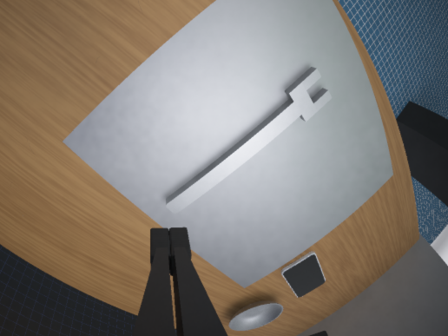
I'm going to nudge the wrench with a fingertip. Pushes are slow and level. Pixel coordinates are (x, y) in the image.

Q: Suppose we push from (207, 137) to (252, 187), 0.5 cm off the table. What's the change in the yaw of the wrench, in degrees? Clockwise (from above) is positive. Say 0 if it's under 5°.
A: -35
